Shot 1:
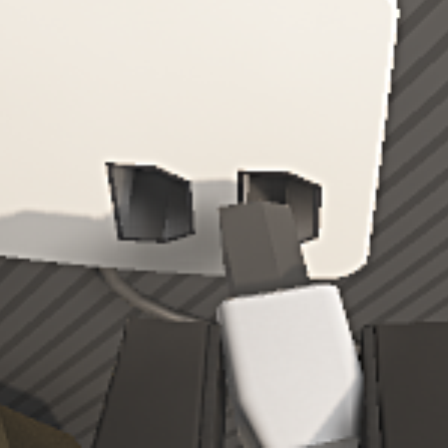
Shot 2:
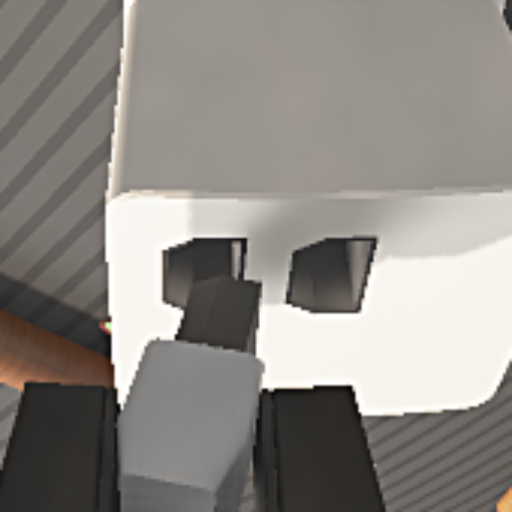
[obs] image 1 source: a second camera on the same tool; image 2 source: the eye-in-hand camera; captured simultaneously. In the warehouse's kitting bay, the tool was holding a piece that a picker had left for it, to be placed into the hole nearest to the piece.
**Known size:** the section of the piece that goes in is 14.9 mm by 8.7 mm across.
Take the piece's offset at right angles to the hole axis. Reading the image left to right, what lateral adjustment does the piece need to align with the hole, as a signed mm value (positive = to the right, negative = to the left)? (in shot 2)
-3 mm
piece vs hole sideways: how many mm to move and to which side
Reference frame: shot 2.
3 mm, left
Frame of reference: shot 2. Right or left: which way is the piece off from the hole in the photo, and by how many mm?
Right, 3 mm
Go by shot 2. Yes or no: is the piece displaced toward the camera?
No
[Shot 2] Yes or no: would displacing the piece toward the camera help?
Yes
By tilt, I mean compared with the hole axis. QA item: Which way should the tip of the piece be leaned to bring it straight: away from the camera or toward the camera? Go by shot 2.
The tip should be leaned 8° toward the camera.
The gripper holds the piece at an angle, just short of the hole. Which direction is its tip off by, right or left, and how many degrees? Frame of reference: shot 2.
Right, 12 degrees
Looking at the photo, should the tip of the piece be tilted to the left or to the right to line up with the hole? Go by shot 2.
To the left.
